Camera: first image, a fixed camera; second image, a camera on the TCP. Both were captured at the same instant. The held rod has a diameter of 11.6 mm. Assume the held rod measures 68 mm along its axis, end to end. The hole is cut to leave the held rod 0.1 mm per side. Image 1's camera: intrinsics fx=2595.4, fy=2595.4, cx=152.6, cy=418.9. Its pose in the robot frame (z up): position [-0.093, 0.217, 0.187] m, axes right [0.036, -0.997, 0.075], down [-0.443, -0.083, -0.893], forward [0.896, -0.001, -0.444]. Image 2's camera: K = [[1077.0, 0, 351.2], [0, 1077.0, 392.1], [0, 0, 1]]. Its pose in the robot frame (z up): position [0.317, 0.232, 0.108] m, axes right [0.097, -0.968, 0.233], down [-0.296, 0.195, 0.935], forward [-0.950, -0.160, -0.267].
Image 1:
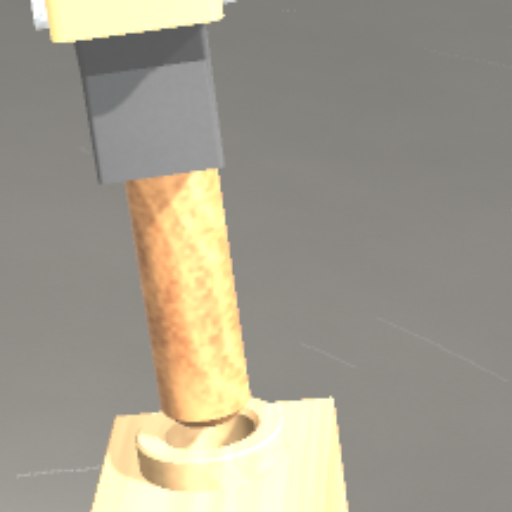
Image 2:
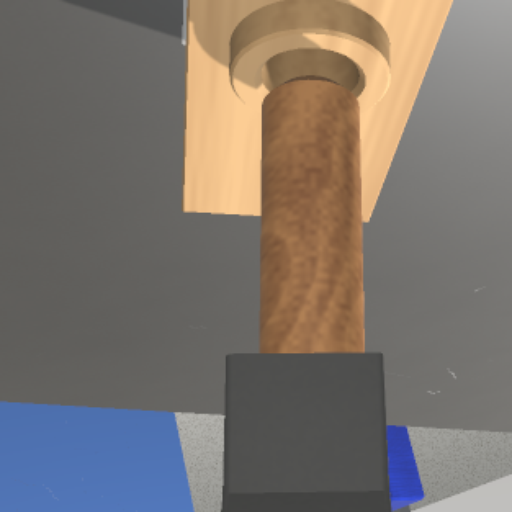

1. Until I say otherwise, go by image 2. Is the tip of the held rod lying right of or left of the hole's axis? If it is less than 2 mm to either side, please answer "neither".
neither
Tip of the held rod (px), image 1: [207, 414]
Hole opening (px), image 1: [208, 426]
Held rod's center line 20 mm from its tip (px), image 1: [185, 270]
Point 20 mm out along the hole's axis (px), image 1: [187, 283]
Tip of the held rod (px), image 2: [310, 95]
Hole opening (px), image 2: [310, 82]
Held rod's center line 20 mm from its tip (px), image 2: [311, 248]
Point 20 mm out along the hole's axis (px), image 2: [311, 233]
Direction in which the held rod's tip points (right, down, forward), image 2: [-0.02, -0.95, 0.31]
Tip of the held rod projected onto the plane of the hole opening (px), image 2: [310, 82]
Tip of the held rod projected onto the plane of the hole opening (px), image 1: [209, 426]

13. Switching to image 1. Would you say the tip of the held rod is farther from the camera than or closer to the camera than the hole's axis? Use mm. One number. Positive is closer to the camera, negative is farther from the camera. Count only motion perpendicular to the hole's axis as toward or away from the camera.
0.0
